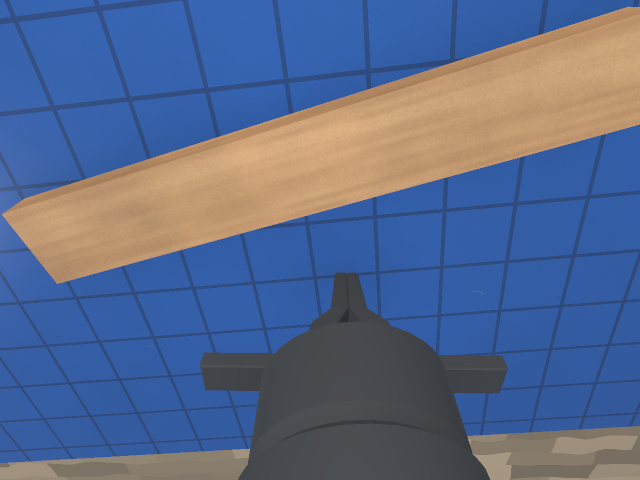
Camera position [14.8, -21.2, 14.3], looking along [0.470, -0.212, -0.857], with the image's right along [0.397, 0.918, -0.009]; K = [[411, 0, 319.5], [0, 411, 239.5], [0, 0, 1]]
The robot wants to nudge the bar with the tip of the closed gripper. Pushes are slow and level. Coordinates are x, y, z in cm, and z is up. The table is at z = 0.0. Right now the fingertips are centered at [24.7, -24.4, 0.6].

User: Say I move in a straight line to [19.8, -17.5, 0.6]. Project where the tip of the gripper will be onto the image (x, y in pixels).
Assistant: [489, 106]

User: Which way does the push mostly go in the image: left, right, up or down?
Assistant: up

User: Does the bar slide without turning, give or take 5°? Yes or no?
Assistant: No
